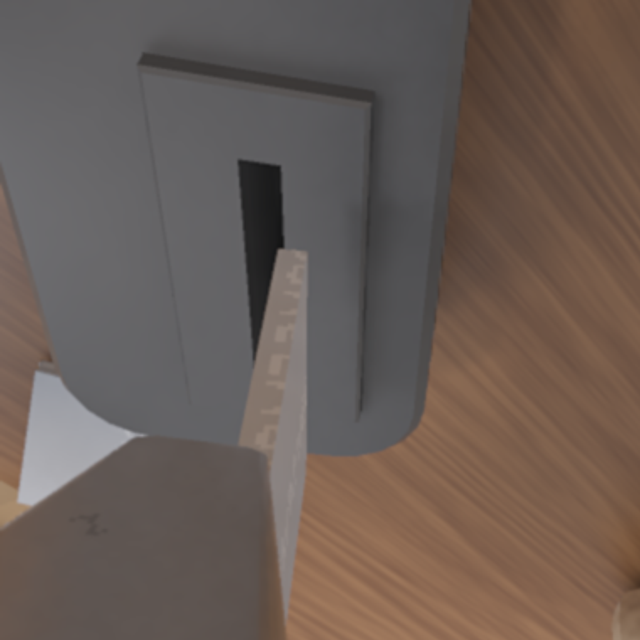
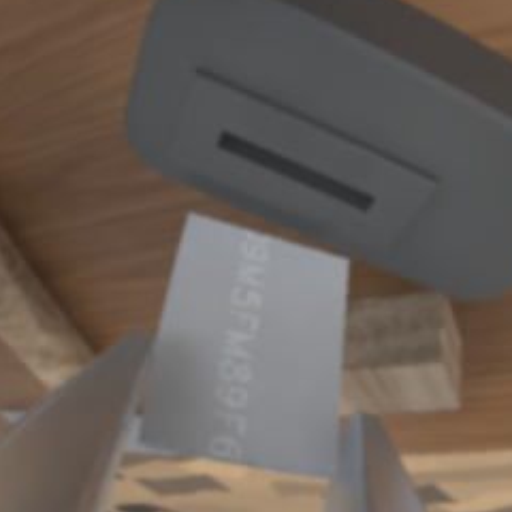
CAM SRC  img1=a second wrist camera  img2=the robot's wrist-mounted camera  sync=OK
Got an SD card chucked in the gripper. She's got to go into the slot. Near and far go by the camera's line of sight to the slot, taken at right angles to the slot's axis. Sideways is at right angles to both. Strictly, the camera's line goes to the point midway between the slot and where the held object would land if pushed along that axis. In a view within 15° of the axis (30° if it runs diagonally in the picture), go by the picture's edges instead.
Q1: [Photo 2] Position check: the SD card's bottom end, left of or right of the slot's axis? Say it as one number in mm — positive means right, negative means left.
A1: -0.5

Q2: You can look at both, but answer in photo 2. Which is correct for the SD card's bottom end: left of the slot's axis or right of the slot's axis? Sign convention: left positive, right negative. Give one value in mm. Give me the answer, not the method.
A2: 0.5

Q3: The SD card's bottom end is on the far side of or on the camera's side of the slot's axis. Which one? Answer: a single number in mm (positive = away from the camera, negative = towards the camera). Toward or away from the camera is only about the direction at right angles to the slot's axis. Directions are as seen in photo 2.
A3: 4.3

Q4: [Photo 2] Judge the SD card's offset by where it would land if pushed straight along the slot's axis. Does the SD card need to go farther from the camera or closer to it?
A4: Closer to the camera, by 4.3 mm.

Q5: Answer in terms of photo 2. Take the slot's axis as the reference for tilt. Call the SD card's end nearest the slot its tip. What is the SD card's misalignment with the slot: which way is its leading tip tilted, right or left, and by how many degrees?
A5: Left, 7 degrees

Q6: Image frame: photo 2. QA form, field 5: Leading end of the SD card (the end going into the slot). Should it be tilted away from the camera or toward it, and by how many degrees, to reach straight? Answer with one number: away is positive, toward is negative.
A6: 6°

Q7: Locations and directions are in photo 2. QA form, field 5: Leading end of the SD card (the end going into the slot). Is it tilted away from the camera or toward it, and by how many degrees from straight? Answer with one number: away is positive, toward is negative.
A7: -6°
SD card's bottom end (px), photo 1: (293, 368)
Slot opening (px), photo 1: (266, 277)
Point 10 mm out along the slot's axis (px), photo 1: (241, 355)
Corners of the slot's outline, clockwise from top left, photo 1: (237, 158), (281, 165), (289, 373), (253, 369)
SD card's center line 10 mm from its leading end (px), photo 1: (280, 450)
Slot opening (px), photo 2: (296, 172)
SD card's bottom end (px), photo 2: (268, 239)
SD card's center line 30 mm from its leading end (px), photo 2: (240, 447)
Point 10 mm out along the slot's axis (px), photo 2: (280, 217)
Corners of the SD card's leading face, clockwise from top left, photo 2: (189, 211), (348, 258), (343, 266), (187, 220)
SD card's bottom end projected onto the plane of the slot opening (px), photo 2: (285, 190)
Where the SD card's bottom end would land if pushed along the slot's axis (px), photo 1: (315, 284)

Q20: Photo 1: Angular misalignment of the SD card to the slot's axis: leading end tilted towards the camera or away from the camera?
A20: Away
